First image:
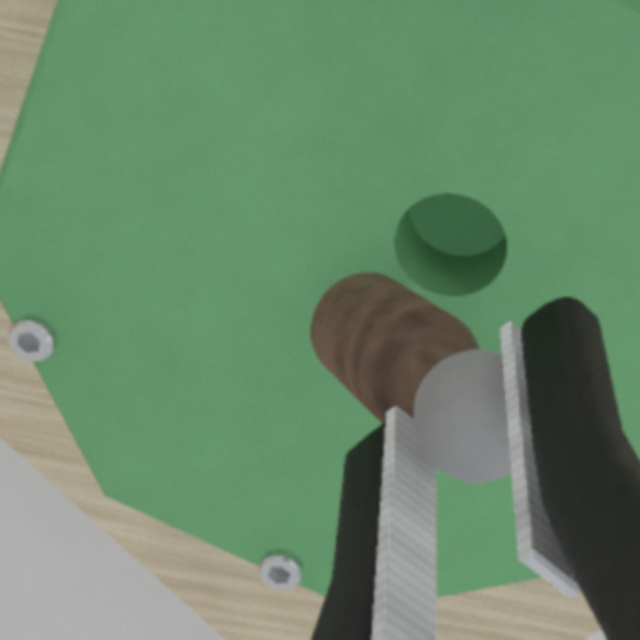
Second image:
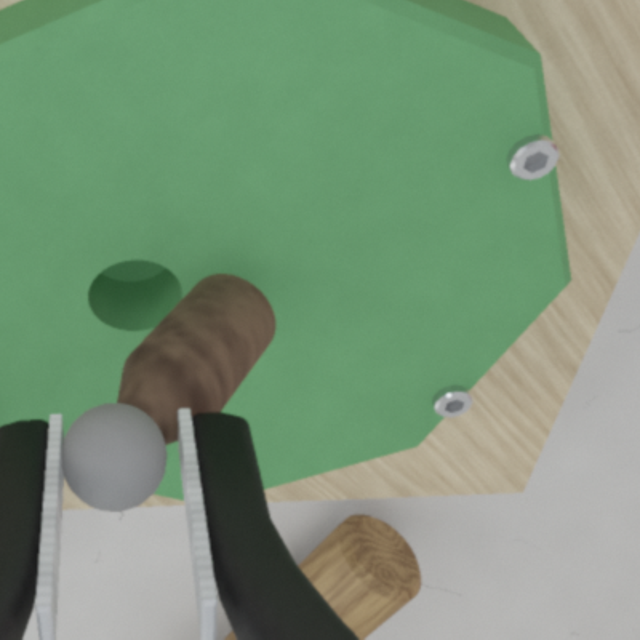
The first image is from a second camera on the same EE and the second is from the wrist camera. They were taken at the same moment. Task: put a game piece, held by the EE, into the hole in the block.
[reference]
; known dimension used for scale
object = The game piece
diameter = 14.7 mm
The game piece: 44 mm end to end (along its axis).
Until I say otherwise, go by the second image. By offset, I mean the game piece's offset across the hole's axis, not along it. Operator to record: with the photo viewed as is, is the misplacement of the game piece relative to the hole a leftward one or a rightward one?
Rightward
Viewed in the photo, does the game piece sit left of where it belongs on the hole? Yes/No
No
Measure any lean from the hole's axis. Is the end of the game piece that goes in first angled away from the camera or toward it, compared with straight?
away
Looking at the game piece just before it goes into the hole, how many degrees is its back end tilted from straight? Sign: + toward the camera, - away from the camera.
+15°
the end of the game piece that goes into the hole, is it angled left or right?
right
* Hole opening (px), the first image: (450, 245)
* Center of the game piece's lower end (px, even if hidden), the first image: (362, 325)
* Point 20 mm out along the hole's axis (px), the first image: (430, 320)
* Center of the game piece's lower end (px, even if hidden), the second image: (232, 314)
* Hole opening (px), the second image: (135, 296)
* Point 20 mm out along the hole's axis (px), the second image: (141, 389)
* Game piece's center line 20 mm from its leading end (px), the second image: (175, 382)
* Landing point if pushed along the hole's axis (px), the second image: (228, 293)
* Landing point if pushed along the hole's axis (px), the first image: (369, 307)
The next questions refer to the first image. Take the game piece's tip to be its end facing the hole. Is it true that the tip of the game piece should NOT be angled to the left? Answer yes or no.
yes
